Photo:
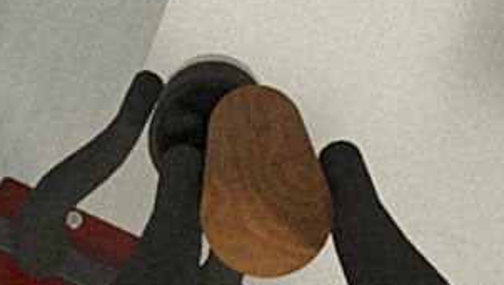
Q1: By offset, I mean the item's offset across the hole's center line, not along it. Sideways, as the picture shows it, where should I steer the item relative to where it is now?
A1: Further left
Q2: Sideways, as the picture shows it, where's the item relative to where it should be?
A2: Too far right
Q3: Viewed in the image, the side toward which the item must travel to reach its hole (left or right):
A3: Left
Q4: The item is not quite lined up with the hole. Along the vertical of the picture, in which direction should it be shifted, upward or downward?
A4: Downward
